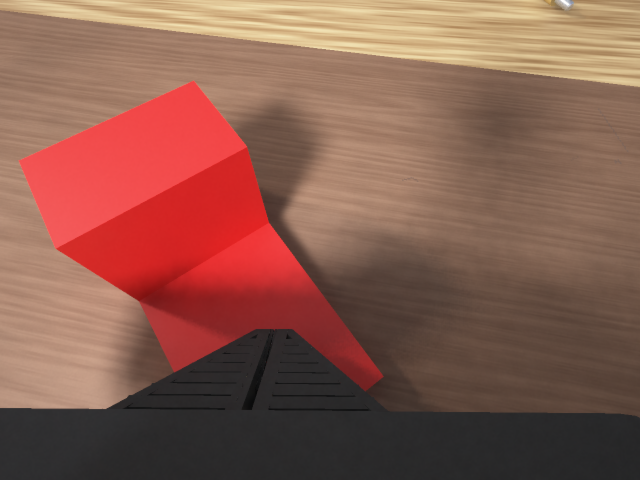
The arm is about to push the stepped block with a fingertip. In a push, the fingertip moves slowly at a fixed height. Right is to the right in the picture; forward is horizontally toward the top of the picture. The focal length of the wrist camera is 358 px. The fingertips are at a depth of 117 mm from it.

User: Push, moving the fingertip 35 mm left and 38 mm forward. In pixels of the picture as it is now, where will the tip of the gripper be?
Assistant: [188, 231]

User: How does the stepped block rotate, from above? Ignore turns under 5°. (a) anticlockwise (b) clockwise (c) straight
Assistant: c

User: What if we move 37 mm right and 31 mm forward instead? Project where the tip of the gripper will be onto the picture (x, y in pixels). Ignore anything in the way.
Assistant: [381, 247]

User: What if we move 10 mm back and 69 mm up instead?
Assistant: [207, 305]
